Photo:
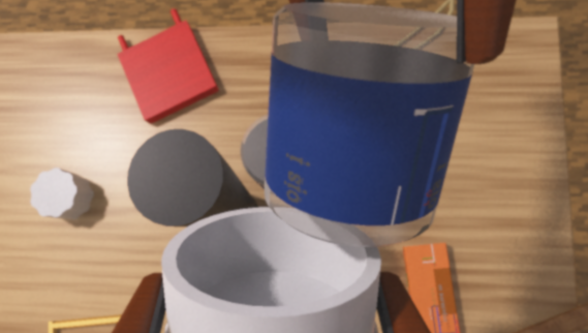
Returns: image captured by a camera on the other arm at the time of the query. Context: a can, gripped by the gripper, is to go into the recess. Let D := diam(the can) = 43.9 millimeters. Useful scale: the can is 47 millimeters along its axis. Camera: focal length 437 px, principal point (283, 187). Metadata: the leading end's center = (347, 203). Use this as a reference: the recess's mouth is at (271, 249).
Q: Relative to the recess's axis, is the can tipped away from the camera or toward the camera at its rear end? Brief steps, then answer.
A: If it were straight, the can would be seen about 68° from end-on
It's seen about 61° from end-on
Its rear end leans 68 - 61 = 7° toward the camera, so its leading end points away from the camera
=> toward

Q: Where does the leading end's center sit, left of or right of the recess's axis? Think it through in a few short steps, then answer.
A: Leading end at (347, 203), recess at (271, 249)
Gap along the axis ≈ 7.3 mm
Pushed straight in, it lands at (345, 228)
Its miss has a component of 72.6 px right
Scale that way ≈ 3.91 px/mm
Offset = 72.6 / 3.91 = 18.6 mm
=> right

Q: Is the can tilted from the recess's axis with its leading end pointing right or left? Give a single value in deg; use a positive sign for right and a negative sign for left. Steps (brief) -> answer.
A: Leading end at (347, 203)
30 mm back along its center line: (364, 90)
If it were straight, that would be at (354, 87)
The difference has a component of 8.4 px right
At about 4.29 px/mm, that's 8.4 / 4.29 = 2.0 mm
Its rear end leans asin(2.0 / 30) = 4° that way, so its leading end points left
=> -4

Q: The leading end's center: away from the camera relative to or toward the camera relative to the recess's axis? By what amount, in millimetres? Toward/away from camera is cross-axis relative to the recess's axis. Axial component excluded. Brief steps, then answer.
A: Leading end at (347, 203), recess at (271, 249)
Gap along the axis ≈ 7.3 mm
Pushed straight in, it lands at (345, 228)
Its miss has a component of 24.6 px away from the camera
Scale that way ≈ 1.8 px/mm
Offset = 24.6 / 1.8 = 13.7 mm
=> away, 13.7 mm

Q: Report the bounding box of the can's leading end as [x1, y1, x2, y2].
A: [272, 170, 424, 247]

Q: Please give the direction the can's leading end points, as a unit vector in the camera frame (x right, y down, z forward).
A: [-0.06, 0.88, 0.46]
